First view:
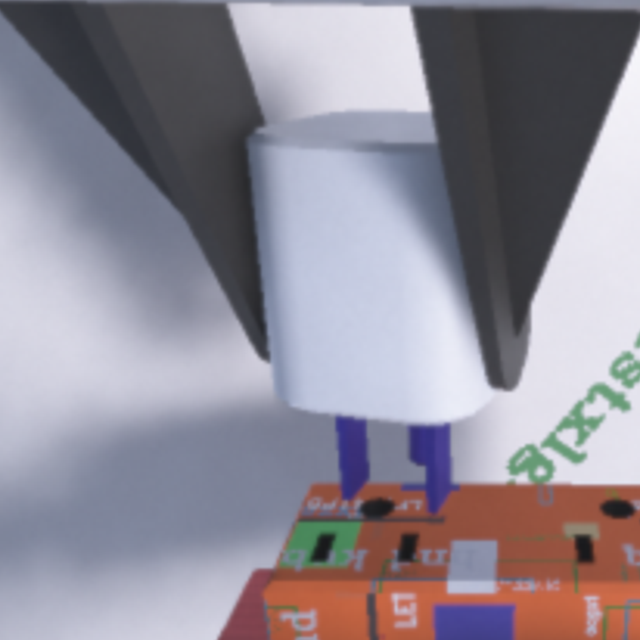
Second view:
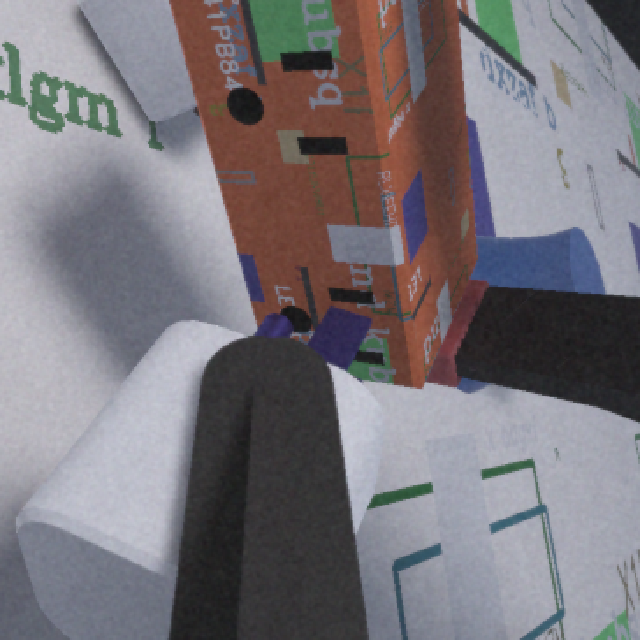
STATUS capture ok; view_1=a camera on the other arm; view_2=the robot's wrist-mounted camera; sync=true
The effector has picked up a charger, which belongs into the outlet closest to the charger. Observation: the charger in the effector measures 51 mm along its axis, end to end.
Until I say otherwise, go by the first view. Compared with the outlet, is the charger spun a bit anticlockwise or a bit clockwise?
clockwise
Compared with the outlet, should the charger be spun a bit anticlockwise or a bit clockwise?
anticlockwise
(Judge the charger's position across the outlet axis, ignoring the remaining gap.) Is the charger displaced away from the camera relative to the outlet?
No
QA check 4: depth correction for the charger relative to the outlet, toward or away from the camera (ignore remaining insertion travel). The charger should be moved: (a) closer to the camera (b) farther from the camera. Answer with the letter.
b
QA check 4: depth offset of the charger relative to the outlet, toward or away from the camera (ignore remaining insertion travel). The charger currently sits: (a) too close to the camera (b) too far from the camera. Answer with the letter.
a
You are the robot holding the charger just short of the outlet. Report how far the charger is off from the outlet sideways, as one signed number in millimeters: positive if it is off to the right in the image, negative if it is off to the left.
+6.3 mm
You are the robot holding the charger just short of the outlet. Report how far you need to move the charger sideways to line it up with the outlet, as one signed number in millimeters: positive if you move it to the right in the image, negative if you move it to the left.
-6.3 mm
